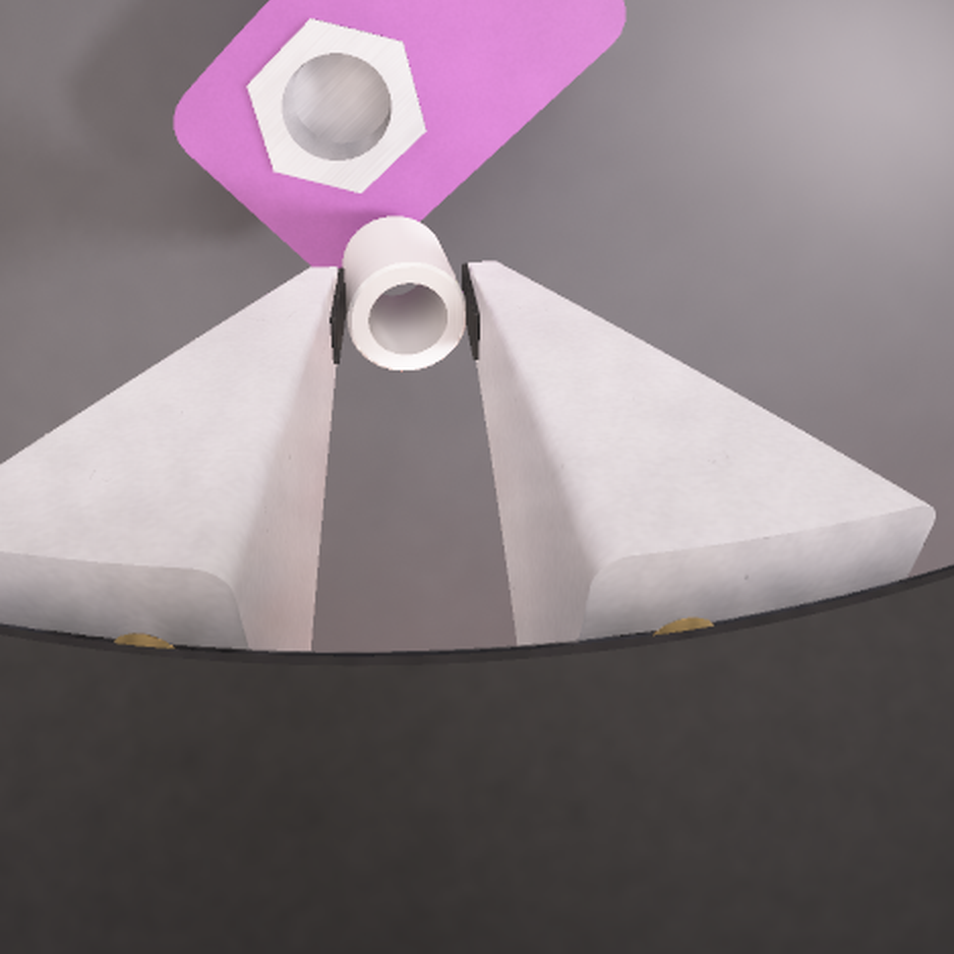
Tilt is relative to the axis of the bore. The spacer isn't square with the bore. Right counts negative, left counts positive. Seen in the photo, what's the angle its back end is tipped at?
-6°
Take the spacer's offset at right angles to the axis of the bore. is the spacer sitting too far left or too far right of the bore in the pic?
too far right
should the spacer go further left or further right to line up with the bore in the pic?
further left
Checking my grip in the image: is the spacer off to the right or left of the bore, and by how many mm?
Right, 15.7 mm
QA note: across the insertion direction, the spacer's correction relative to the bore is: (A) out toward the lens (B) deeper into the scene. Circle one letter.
A
